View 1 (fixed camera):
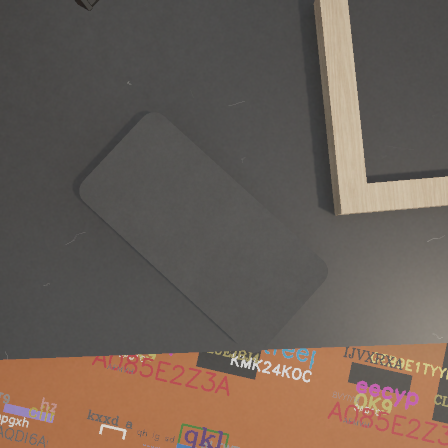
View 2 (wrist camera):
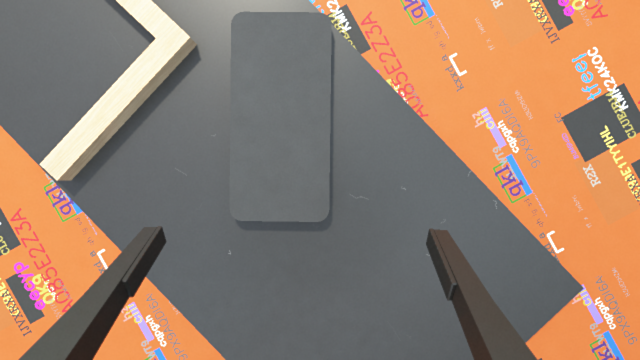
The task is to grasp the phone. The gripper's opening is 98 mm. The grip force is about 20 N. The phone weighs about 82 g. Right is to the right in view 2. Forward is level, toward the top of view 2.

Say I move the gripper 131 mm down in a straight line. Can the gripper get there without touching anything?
No
